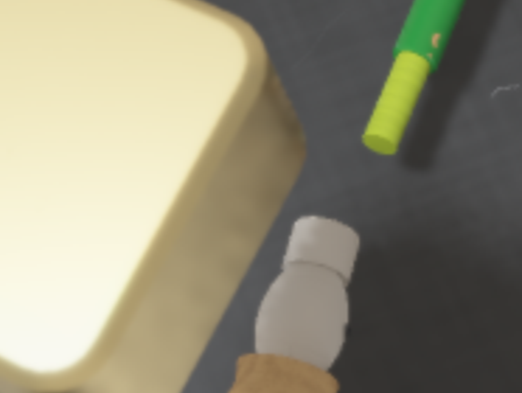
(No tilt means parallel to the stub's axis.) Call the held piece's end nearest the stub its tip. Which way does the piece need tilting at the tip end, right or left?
Right
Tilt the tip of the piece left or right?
Right
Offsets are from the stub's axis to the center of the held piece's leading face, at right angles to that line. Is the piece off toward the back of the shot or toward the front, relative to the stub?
Toward the front
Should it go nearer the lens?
No
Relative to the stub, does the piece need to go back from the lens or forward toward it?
Back from the lens, 9.0 mm.
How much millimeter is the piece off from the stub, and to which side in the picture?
2.8 mm to the left
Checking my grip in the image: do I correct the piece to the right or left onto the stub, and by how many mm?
Right, 2.8 mm
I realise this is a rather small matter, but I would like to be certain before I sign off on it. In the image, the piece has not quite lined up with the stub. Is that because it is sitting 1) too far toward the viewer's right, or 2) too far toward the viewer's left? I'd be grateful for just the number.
2
